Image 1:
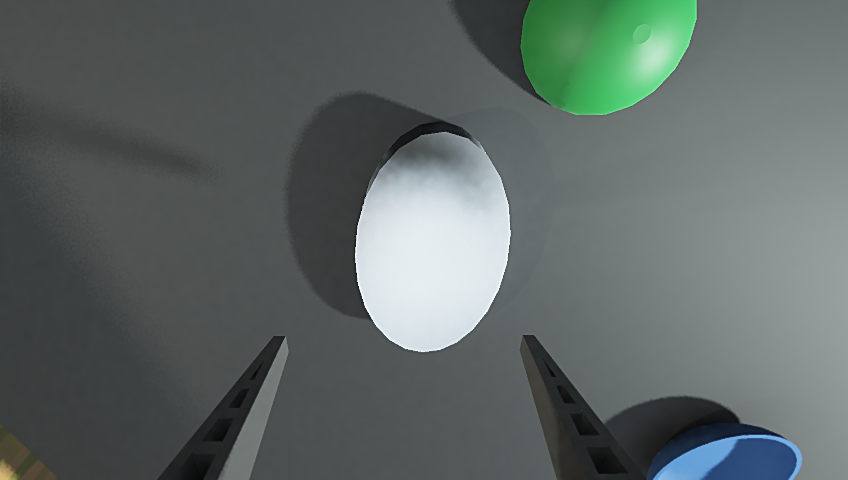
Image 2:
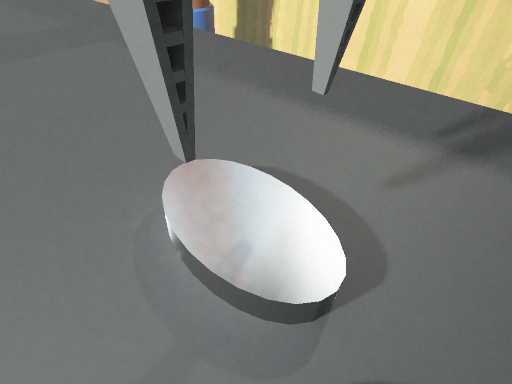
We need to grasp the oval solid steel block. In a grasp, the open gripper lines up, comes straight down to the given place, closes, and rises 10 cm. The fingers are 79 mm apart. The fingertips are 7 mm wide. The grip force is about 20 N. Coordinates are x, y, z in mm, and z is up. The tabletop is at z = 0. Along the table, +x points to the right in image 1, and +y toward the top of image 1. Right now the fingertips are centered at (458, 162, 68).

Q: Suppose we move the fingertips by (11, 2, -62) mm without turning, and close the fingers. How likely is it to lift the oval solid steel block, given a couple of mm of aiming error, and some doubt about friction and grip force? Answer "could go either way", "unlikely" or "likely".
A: likely

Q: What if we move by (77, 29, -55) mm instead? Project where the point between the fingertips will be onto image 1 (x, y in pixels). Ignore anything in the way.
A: (583, 197)

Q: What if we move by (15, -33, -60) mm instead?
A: (436, 305)

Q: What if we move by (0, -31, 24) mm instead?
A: (407, 468)

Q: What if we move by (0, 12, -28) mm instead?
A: (405, 268)
